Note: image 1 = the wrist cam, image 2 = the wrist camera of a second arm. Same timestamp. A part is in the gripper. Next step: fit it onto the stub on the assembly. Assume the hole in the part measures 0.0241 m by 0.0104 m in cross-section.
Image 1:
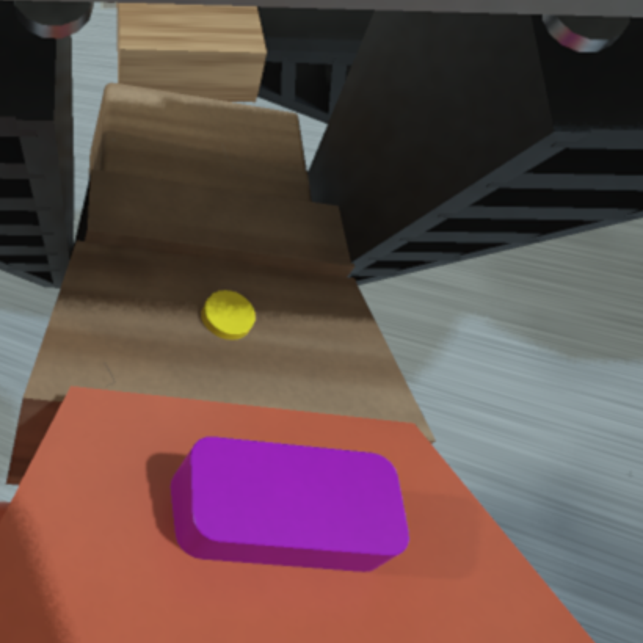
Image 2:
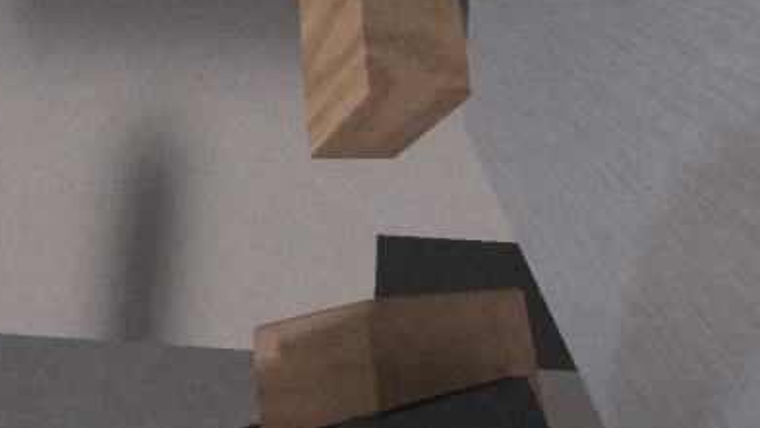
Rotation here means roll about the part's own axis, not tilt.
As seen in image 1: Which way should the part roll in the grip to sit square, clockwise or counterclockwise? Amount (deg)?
counterclockwise, 9 degrees

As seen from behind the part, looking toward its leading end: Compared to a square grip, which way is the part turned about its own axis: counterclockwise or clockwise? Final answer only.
clockwise

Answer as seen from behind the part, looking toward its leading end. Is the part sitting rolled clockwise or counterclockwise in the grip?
clockwise

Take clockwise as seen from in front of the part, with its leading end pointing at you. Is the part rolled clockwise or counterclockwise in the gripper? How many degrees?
counterclockwise, 9 degrees
